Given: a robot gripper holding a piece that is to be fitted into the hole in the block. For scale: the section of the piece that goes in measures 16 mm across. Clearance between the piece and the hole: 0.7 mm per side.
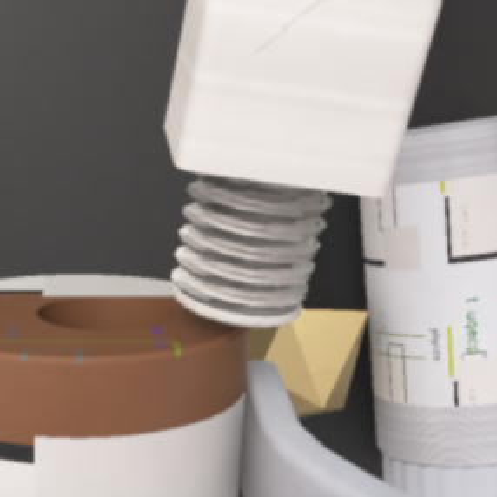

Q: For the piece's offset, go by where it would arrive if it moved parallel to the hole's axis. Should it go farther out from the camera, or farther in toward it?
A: Farther out from the camera, 6 mm.

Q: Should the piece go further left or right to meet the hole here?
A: left

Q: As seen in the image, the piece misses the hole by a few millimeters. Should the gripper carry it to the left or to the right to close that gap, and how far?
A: To the left, 15 mm

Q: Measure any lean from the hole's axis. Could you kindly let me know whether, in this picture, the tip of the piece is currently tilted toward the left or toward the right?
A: The tip is tilted toward the left.

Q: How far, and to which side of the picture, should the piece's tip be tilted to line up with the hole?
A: 8.4° to the right

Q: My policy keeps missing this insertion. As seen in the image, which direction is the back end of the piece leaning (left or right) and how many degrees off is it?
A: Right, 8.4 degrees

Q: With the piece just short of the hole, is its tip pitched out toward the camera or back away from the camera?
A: Back away from the camera
